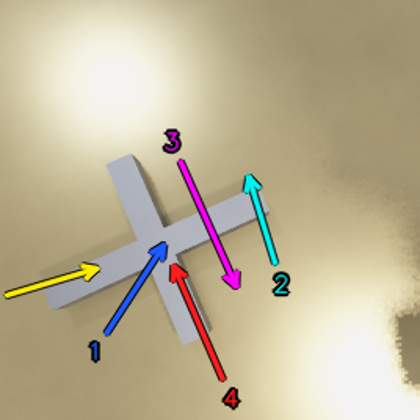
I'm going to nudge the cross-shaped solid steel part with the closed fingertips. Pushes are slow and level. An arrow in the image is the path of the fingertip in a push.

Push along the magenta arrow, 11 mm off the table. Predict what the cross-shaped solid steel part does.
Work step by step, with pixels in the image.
The push goes from [180, 161] to [236, 286].
In the image, it goes mostly down.
The center of mass is at [160, 248].
The push's line passes right of the center of mass.
Pushing down, right of the center of mass, turns it clockwise.
Answer: It slides, and turns clockwise by about 40° (seen from above).
